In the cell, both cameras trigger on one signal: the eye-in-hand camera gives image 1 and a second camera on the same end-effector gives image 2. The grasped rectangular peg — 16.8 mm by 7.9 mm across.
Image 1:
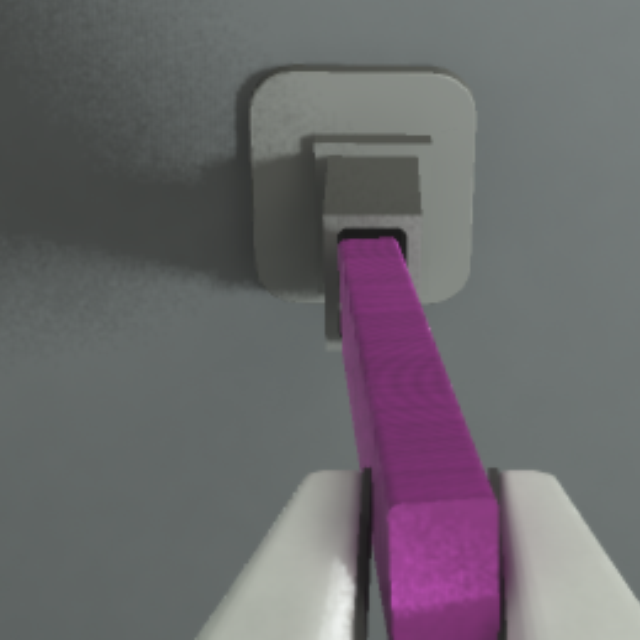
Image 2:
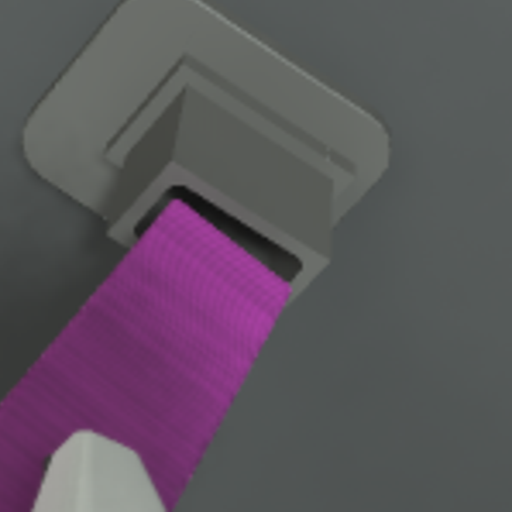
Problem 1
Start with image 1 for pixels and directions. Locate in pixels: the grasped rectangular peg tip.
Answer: (369, 299)
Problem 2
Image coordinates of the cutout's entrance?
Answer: (372, 285)
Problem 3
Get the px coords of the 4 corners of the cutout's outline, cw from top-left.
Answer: (336, 227), (407, 227), (406, 341), (338, 340)
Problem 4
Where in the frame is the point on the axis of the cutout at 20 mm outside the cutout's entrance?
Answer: (372, 372)
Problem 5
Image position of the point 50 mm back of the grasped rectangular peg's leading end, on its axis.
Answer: (409, 457)
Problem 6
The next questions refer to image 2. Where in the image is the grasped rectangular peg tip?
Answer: (214, 267)
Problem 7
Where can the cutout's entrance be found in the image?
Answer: (218, 248)
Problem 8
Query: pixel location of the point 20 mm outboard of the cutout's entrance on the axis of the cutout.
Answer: (204, 353)
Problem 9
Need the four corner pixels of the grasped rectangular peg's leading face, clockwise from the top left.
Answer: (175, 196), (294, 289), (253, 336), (135, 244)
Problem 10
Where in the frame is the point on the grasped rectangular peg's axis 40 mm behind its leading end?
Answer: (107, 422)
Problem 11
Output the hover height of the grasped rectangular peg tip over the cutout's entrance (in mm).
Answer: 3.4 mm
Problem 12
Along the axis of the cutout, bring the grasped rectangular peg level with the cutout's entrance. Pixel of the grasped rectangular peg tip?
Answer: (216, 250)
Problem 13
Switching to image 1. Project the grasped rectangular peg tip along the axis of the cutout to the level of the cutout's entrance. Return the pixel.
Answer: (370, 285)
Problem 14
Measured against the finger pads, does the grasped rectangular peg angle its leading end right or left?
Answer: Left
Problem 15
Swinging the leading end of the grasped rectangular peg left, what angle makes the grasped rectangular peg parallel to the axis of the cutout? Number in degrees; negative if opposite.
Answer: -4
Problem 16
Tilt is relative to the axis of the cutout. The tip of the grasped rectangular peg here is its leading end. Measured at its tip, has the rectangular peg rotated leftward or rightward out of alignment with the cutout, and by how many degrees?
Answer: Leftward, 4°
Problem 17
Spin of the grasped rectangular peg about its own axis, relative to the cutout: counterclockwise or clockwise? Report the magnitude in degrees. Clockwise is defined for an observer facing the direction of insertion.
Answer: Counterclockwise, 1°
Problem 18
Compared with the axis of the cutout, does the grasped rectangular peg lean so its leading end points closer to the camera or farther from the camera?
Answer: Farther
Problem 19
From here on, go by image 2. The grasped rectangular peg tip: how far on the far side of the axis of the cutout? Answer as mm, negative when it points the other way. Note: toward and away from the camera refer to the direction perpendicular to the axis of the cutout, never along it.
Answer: 0.3
